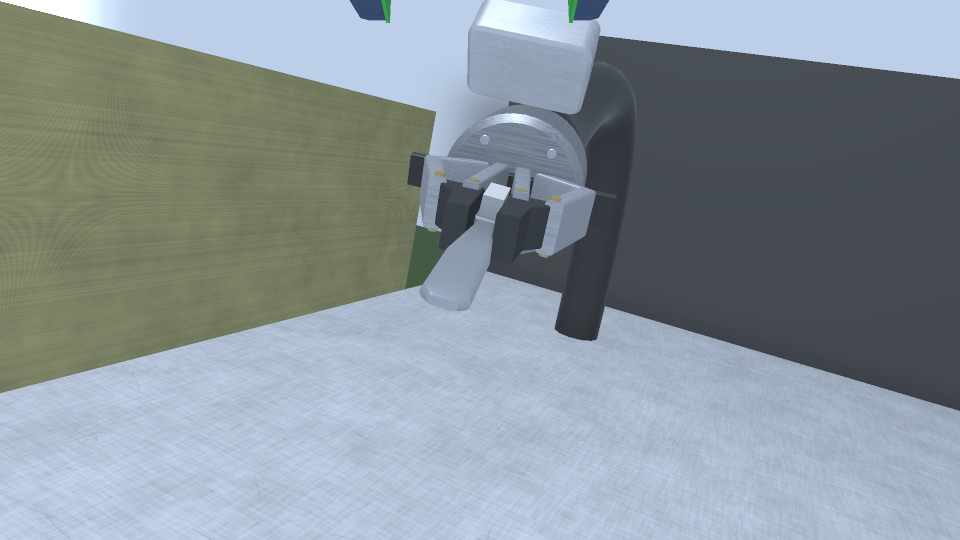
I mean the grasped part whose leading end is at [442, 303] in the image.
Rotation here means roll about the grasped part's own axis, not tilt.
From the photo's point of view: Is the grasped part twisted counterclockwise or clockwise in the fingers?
Clockwise

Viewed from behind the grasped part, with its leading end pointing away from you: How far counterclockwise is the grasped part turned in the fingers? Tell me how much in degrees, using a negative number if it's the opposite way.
4

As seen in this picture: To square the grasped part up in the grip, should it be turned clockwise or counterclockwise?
Counterclockwise

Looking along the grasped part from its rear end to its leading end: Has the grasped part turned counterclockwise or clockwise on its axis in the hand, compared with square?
Counterclockwise
